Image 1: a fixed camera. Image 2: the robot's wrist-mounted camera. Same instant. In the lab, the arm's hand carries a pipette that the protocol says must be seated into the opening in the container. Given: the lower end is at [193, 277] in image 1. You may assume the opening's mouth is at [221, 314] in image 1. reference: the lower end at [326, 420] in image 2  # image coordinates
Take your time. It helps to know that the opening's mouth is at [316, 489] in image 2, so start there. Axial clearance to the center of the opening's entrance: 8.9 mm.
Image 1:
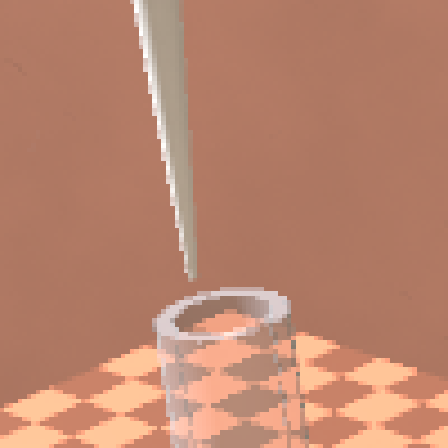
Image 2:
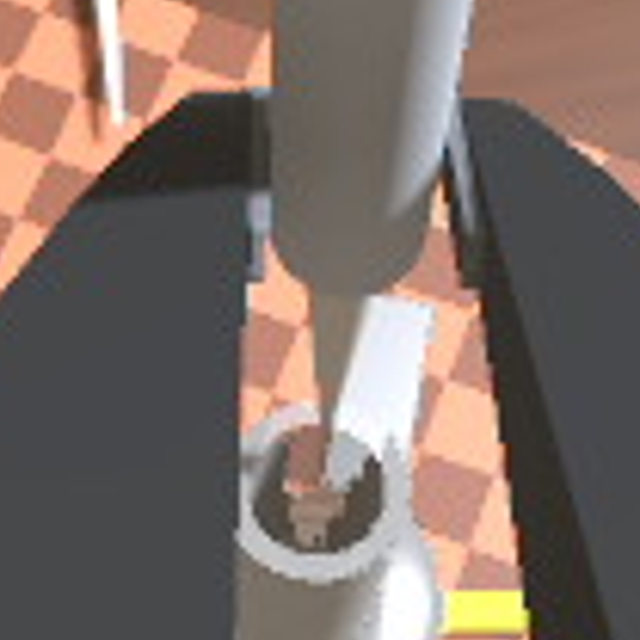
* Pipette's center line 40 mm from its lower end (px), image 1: [162, 43]
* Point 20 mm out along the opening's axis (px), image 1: [204, 200]
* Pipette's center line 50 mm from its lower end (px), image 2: [345, 250]
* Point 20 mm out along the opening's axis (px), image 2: [327, 439]
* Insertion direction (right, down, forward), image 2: [-0.01, 0.55, 0.84]
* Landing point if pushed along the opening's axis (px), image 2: [322, 443]
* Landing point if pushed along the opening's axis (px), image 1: [200, 327]

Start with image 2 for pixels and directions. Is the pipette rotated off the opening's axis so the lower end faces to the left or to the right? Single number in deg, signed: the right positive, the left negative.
1.6

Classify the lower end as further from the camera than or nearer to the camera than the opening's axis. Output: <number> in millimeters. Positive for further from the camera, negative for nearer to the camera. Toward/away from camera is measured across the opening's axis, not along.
6

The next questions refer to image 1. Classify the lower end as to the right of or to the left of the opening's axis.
Left

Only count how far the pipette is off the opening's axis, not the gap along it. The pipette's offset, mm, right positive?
-4 mm
